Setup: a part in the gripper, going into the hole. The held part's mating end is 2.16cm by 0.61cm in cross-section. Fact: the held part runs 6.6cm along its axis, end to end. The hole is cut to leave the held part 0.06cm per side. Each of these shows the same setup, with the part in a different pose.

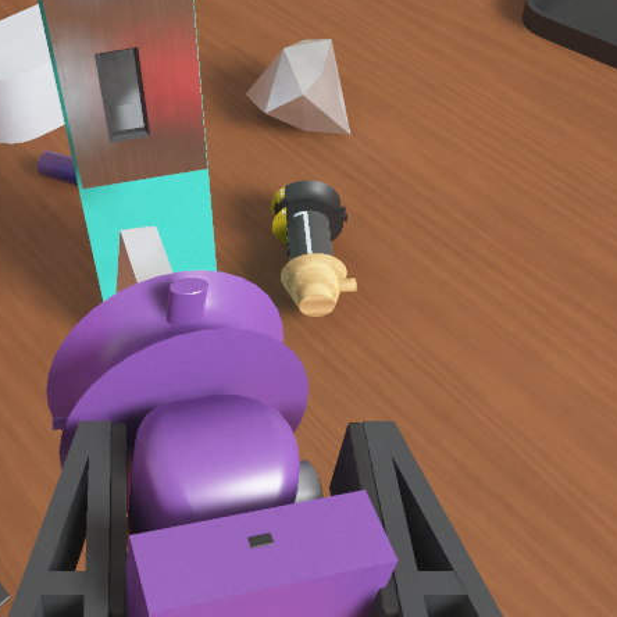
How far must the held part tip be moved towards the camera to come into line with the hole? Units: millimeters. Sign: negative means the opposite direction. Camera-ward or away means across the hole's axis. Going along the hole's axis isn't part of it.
-4
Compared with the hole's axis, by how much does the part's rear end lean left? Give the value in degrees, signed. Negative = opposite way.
-7
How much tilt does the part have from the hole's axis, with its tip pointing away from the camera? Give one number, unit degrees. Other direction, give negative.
0
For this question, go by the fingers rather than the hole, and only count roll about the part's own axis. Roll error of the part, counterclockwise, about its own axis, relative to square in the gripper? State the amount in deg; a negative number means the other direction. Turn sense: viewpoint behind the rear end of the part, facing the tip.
-3
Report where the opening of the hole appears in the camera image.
(123, 96)

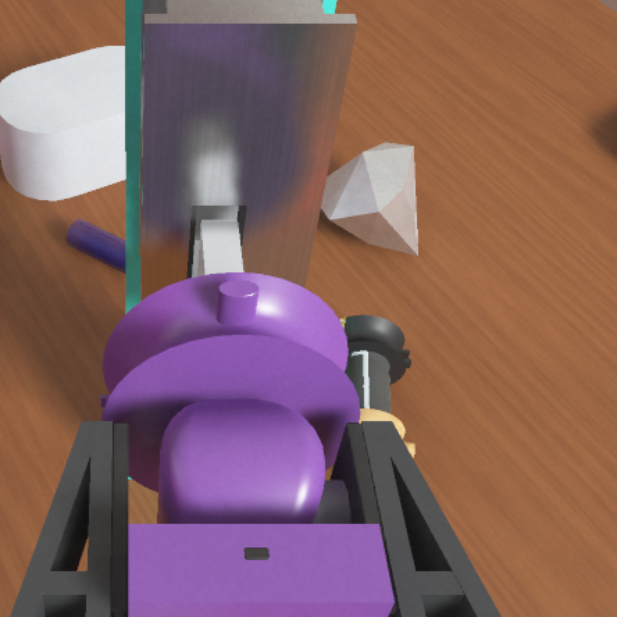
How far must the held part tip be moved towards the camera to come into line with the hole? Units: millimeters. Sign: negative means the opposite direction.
0
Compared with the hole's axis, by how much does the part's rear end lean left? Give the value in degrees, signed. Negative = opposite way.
0
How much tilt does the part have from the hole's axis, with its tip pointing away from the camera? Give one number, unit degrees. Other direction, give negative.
0
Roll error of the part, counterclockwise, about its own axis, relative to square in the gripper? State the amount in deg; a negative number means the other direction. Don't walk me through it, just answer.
0
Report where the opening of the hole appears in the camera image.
(214, 255)

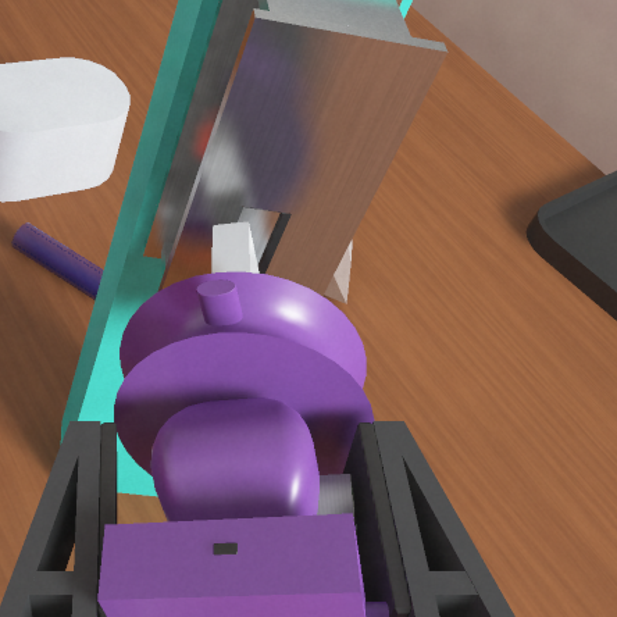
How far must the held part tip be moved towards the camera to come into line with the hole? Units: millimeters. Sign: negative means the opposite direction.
-2
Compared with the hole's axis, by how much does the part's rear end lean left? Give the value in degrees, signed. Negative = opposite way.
+5
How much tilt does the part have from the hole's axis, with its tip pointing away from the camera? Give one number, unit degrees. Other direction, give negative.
0
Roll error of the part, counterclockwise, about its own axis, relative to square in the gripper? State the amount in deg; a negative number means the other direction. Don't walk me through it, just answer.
+13
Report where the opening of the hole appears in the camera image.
(245, 259)

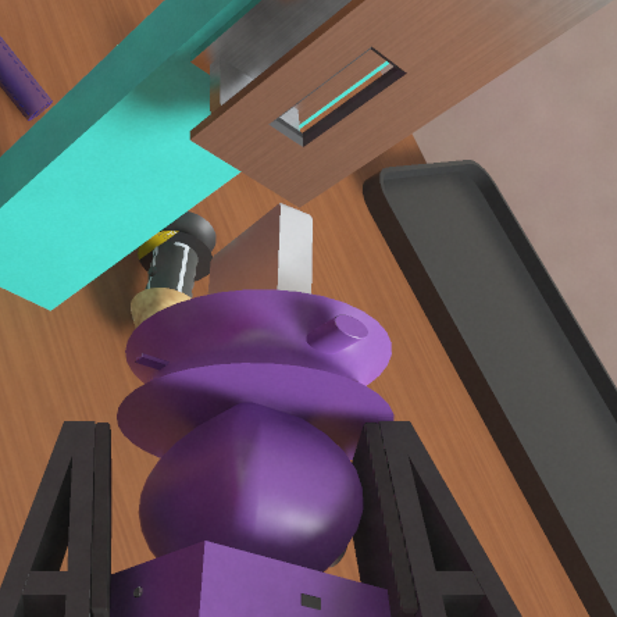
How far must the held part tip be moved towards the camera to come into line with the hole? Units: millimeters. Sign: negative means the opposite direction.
+4
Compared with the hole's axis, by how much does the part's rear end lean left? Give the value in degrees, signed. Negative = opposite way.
+5
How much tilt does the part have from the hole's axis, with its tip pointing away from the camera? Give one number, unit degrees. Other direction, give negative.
-6
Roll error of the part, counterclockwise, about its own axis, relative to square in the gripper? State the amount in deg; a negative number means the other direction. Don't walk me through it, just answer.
-27
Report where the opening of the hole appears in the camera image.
(335, 99)

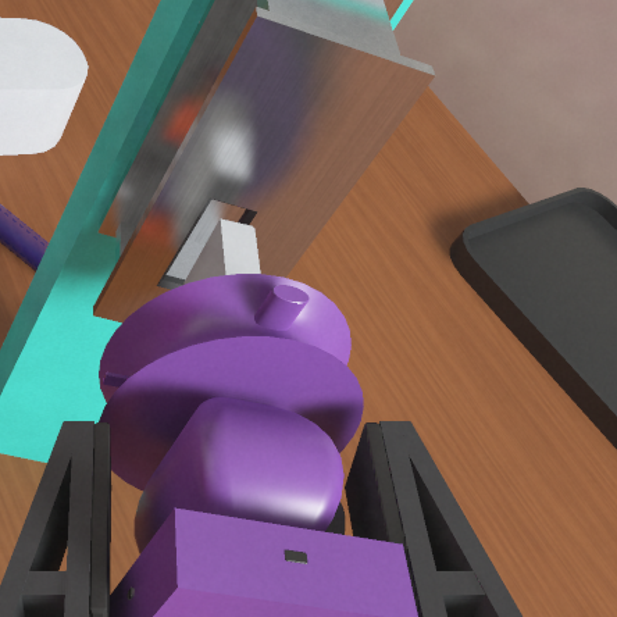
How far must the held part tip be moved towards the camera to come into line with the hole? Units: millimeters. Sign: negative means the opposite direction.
-3
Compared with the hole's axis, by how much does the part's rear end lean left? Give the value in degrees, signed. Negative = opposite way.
-1
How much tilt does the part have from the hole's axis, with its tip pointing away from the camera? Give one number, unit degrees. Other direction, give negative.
-1
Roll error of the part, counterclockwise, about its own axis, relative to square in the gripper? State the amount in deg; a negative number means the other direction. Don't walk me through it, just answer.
-18
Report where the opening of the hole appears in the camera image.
(205, 250)

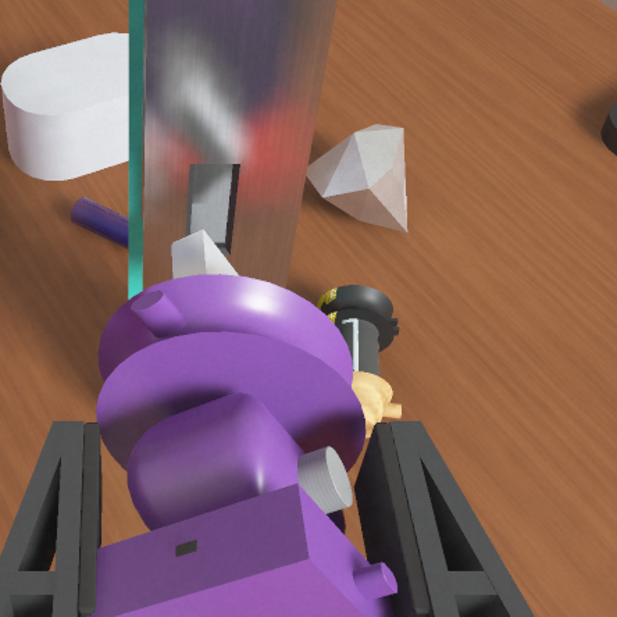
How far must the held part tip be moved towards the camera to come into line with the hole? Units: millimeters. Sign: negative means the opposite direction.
-2
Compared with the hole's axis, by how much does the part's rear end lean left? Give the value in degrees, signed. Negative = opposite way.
0
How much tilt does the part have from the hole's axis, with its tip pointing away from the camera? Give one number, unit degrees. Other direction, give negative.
+4
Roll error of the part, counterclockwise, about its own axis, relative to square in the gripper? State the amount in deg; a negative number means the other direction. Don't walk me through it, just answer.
+32
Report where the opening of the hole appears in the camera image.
(210, 211)
